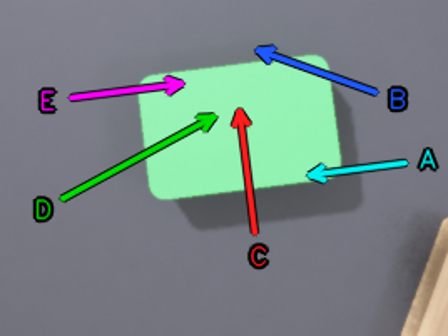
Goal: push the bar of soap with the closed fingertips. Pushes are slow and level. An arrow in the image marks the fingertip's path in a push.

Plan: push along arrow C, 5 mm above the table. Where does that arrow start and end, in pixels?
From (254, 232) to (239, 111)

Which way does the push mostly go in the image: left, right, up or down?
up

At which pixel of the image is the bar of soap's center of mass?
(240, 126)

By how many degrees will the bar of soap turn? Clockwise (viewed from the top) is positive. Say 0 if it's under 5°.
0
